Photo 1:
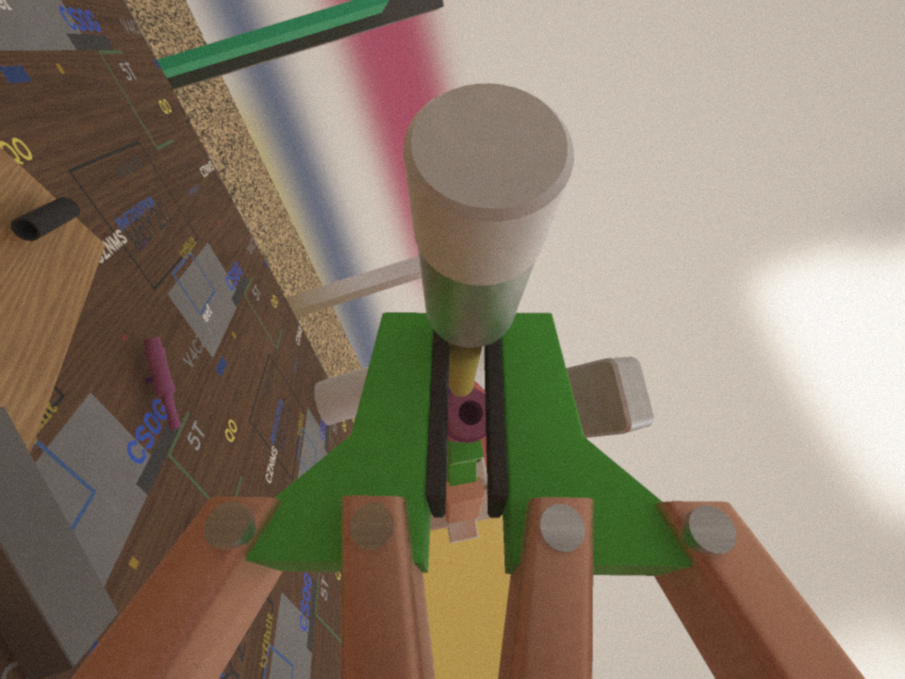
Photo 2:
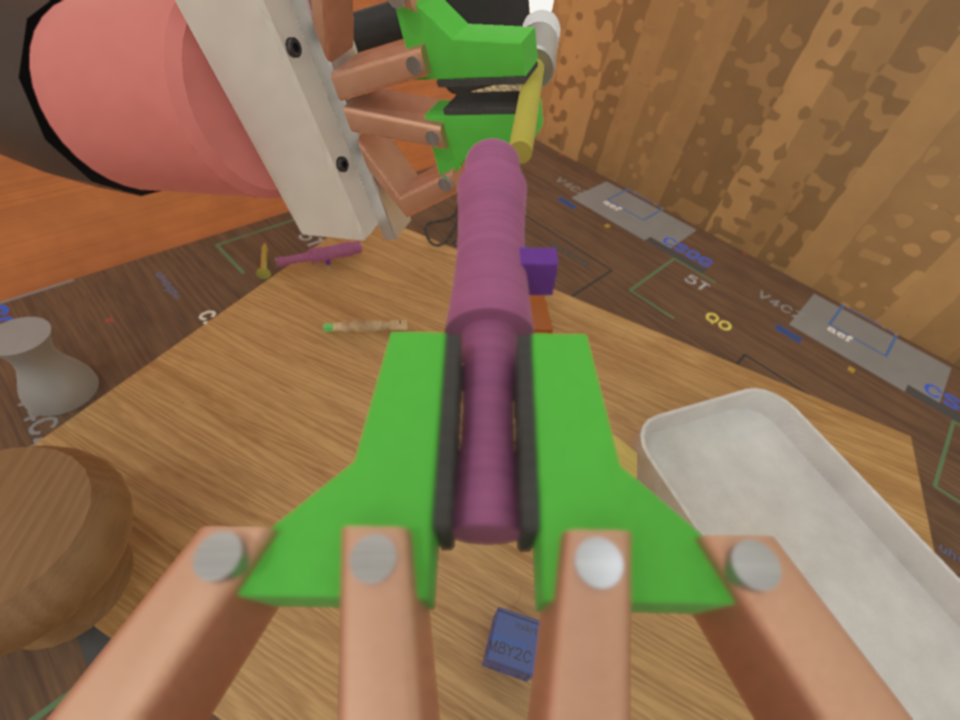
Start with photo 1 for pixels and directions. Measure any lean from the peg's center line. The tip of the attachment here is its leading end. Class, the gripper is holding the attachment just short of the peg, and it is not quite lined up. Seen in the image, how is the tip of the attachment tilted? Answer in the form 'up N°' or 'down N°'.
down 6°

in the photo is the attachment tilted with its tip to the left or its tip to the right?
right

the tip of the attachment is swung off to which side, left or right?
right

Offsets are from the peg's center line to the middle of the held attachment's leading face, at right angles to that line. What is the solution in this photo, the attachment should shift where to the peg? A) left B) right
A

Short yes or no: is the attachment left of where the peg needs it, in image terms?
No

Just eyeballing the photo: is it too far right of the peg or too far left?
It's too far right.

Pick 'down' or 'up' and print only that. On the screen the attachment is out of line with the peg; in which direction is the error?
down

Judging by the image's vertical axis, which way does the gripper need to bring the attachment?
Up

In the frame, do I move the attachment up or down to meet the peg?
up
